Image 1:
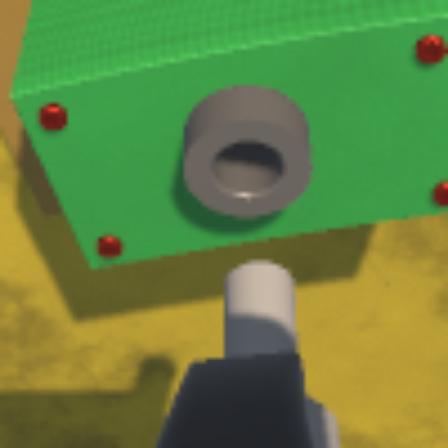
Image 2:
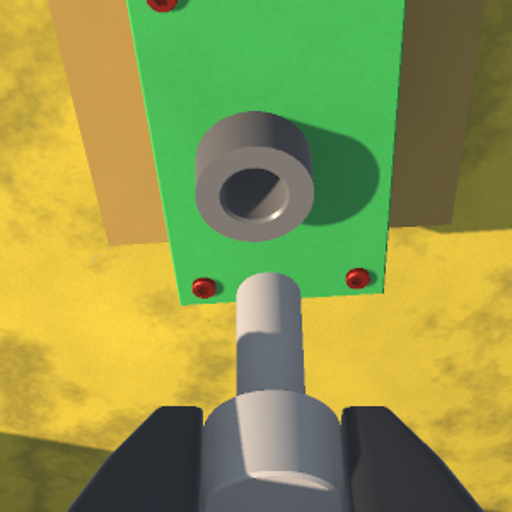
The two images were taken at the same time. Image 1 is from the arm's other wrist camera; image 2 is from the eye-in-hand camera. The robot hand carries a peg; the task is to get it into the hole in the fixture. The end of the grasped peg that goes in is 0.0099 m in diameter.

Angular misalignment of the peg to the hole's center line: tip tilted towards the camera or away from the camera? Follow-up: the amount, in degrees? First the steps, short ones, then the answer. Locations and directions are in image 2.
If it were straight, the peg would be seen about 46° from end-on
It's seen about 46° from end-on
Its tail end leans 46 - 46 = 0°
Answer: 0°

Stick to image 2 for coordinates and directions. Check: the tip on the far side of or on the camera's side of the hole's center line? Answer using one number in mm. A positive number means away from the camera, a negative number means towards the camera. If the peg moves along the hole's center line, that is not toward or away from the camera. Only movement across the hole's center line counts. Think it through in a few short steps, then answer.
Image 2: tip at (268, 295), hole at (254, 196)
Image 1: tip at (259, 286), hole at (247, 170)
Let g be the gap along the axis, d the offset away from image 2's camera, and s the offset to the right in image 2
s ≈ 1.7 mm
In image 2 it looks 14.7 mm out along the axis: 0.64 g + 0.77 d - 0.01 s = 14.7
In image 1 it looks 1.0 mm across the axis (right is positive): -0.99 d + 0.15 s = 1.0
Solving: g = 23.9 mm, d = -0.8 mm
Answer: -0.8

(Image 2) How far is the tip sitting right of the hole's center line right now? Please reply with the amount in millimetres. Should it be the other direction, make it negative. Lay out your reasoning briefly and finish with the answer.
Tip at (268, 295), hole at (254, 196)
Gap along the axis ≈ 23.6 mm
Pushed straight in, it lands at (264, 192)
Its miss has a component of 10.2 px right
Scale that way ≈ 5.94 px/mm
Offset = 10.2 / 5.94 = 1.7 mm
Answer: 1.7
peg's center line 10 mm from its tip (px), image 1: (260, 339)
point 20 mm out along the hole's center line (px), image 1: (251, 260)
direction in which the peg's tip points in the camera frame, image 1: [0.00, -0.84, 0.54]
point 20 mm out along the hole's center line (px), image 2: (257, 282)
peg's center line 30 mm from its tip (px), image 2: (272, 455)
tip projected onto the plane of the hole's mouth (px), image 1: (254, 177)

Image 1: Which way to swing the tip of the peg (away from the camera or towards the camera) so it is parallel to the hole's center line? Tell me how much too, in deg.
towards, 1°
